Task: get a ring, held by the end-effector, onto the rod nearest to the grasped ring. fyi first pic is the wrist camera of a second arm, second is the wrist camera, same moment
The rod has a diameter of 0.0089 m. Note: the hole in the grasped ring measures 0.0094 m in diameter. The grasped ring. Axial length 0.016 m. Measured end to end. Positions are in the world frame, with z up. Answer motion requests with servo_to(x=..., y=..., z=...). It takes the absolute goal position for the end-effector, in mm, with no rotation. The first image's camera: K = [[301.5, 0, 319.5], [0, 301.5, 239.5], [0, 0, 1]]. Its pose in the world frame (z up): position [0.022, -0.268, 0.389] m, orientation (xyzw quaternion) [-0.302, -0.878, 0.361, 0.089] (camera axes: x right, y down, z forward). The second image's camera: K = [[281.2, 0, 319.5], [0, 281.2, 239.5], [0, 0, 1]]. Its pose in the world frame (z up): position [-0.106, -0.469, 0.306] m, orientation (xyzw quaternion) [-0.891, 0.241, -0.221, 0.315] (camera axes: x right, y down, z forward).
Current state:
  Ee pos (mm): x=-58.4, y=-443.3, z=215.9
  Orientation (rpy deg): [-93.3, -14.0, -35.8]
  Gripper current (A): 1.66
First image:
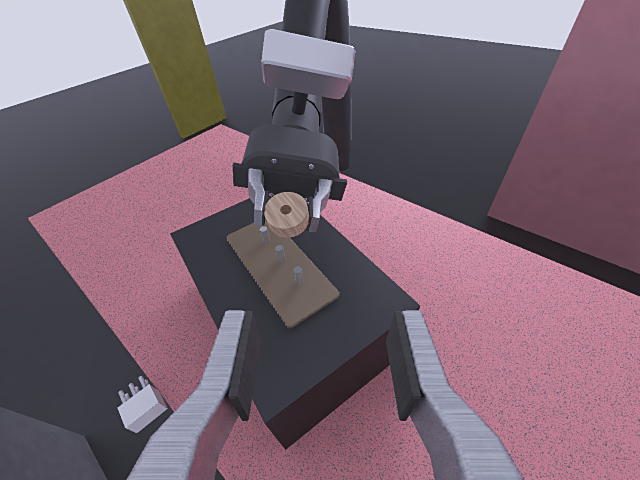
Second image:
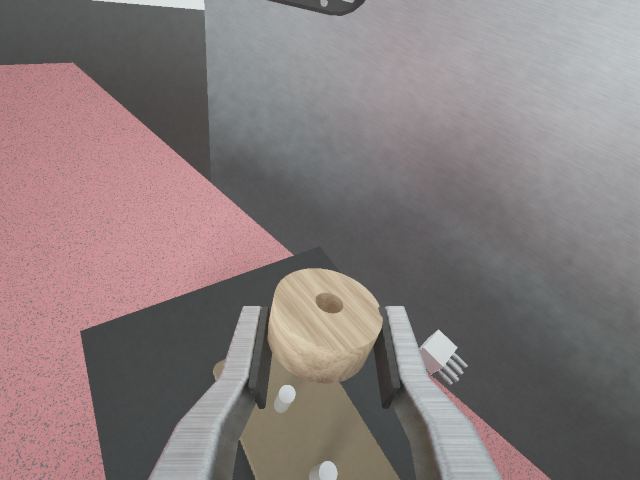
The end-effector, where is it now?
x=-58.4, y=-443.3, z=215.9
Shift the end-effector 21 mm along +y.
servo_to(x=-58.4, y=-422.3, z=215.9)
